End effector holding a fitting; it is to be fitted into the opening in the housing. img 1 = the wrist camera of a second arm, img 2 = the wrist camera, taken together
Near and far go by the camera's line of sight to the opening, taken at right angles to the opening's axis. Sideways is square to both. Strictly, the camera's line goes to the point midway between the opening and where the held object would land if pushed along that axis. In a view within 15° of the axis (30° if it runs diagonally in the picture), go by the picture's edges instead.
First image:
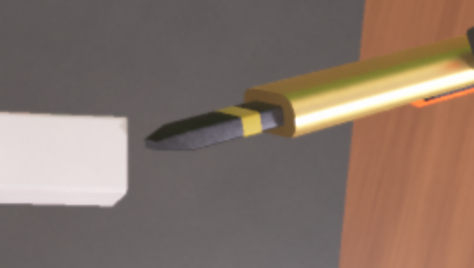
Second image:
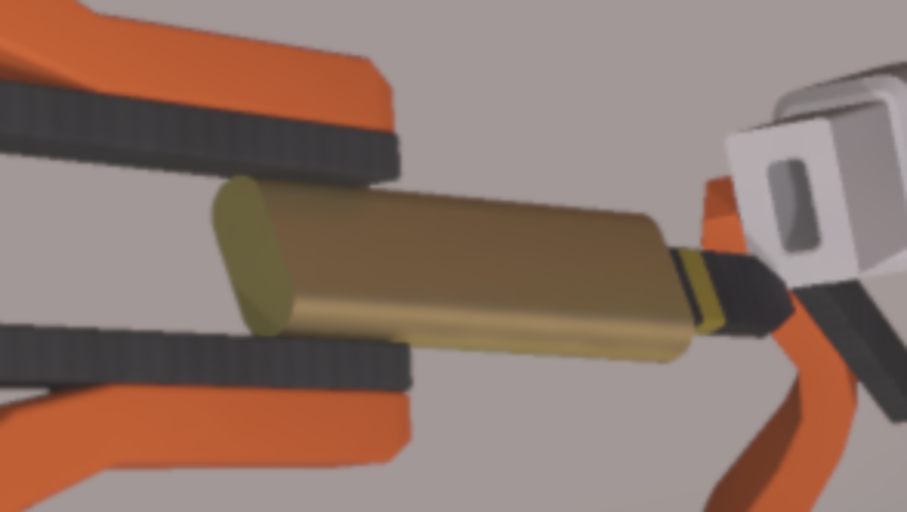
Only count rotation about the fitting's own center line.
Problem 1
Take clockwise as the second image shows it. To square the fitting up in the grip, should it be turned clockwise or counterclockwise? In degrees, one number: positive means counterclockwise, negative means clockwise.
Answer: -21
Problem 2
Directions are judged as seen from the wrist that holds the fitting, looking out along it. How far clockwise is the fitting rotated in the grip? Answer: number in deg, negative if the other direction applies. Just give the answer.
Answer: -21
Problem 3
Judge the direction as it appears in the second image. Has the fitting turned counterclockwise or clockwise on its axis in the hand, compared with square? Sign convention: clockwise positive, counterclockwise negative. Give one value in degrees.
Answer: -21
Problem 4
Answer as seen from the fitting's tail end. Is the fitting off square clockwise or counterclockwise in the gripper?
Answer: Counterclockwise
